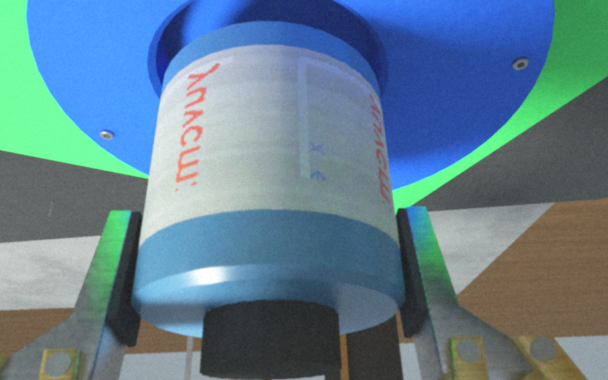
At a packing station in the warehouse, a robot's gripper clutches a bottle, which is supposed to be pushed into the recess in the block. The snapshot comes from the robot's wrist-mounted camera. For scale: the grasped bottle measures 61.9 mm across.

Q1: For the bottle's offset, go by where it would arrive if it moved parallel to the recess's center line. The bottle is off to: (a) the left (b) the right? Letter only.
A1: b
